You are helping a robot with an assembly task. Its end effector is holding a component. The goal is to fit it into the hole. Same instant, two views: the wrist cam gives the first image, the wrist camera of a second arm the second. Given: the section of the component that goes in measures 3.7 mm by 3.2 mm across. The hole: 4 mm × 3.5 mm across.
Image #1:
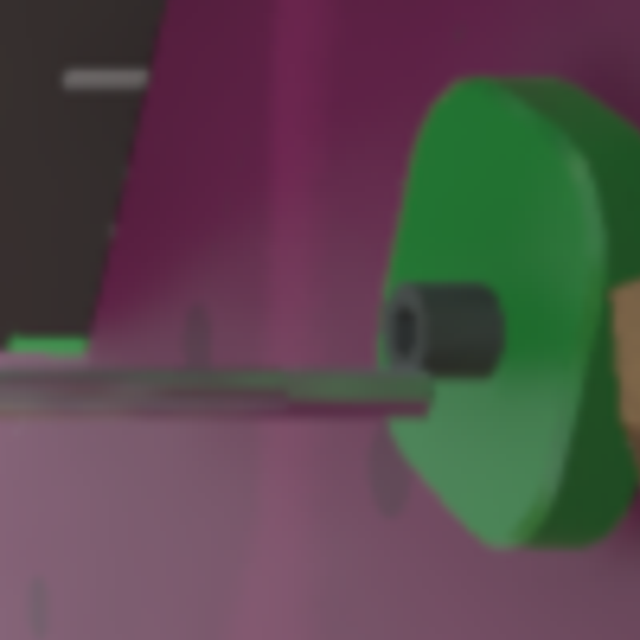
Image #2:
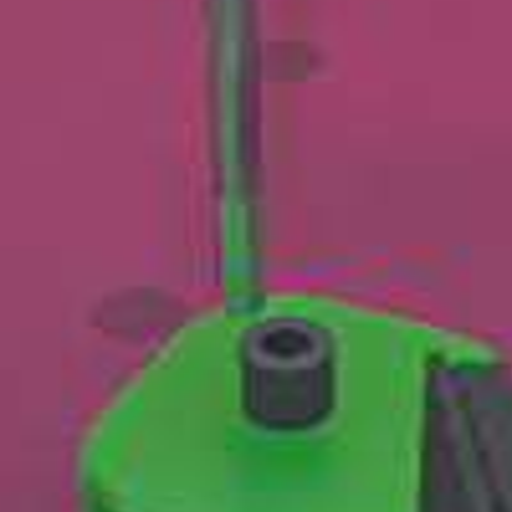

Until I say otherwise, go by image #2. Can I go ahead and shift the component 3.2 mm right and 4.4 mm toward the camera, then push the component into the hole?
Not yet. Twist the component 16° clockwise, as seen from its back end. Then make that move, and guide it straight in.
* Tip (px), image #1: [424, 393]
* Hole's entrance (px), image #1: [403, 331]
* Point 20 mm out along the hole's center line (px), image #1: [116, 329]
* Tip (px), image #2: [241, 307]
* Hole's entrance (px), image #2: [286, 342]
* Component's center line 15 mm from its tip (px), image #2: [235, 125]
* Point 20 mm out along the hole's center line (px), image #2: [281, 94]
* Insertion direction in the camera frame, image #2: [0.05, 0.79, 0.61]
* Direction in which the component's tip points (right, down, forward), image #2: [0.06, 0.79, 0.61]
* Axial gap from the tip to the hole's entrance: 0.2 mm
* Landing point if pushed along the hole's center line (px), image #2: [241, 309]
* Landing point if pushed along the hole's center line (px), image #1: [426, 393]
